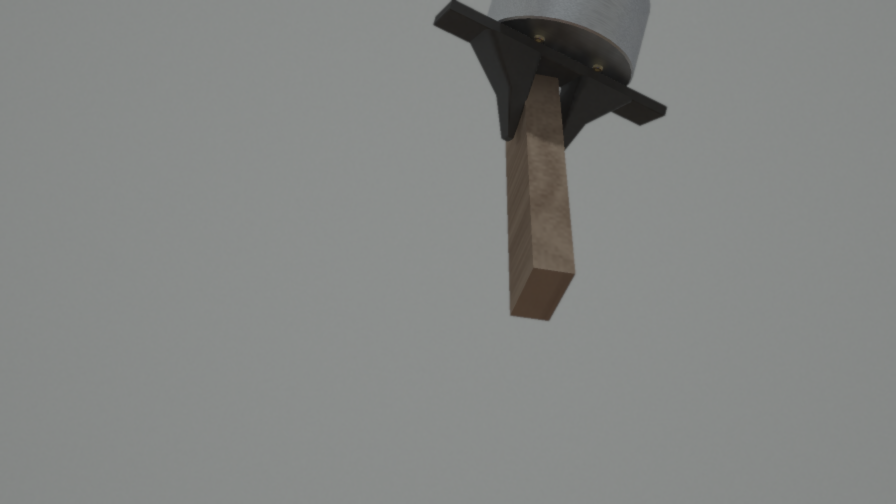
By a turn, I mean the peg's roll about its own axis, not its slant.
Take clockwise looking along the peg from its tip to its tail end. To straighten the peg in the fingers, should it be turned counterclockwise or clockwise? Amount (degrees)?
16° clockwise
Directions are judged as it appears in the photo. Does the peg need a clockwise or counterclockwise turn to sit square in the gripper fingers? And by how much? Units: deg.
16° clockwise
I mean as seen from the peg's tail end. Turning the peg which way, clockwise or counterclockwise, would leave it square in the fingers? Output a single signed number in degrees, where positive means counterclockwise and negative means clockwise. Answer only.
16
